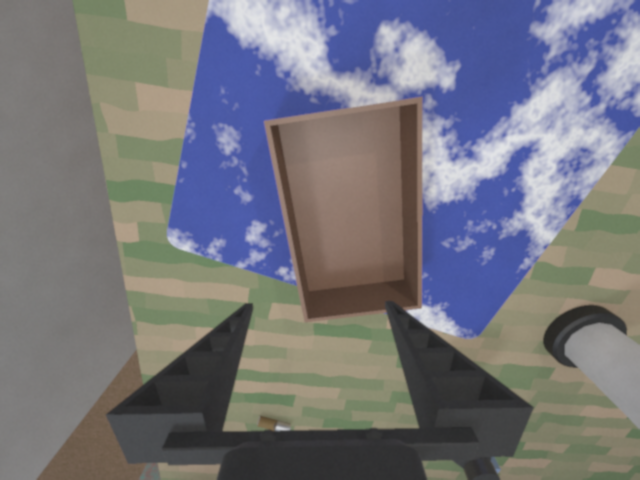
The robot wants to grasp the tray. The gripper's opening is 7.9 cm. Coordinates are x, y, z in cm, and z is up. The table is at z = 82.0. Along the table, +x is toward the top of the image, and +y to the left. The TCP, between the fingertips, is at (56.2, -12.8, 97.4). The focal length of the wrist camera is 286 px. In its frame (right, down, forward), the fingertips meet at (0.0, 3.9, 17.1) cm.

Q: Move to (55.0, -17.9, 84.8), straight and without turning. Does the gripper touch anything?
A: Yes
